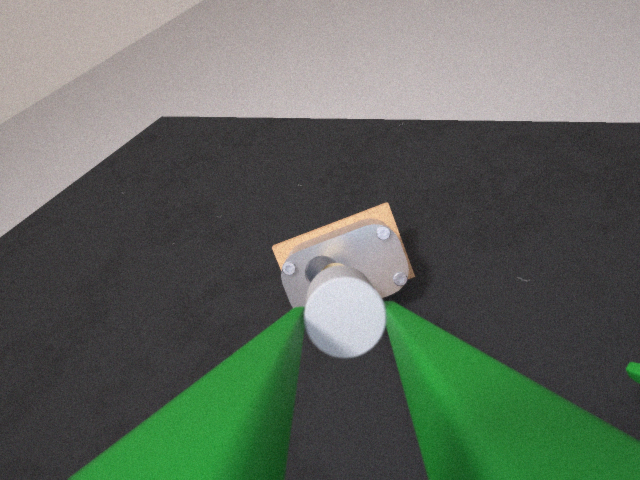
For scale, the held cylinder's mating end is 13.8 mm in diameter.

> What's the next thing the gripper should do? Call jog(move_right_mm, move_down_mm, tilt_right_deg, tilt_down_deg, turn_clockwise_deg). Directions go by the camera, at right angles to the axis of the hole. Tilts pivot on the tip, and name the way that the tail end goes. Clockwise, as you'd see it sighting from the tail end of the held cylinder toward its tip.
jog(-5.8, -0.2, -2, 5, 0)
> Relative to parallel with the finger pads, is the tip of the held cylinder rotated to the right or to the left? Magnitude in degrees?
Left, 2°
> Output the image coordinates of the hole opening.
[322, 272]
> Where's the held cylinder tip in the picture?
[335, 279]
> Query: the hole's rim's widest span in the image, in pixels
32 px
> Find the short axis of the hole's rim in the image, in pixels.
31 px
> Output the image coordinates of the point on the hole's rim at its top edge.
[322, 257]
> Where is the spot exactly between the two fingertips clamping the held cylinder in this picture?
[343, 309]
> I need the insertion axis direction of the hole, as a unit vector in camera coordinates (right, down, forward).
[0.03, -0.15, 0.99]
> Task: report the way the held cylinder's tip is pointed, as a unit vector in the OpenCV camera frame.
[0.00, -0.07, 1.00]
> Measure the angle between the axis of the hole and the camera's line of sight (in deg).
13°
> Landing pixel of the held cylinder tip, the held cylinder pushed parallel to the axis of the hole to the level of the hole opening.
[335, 273]
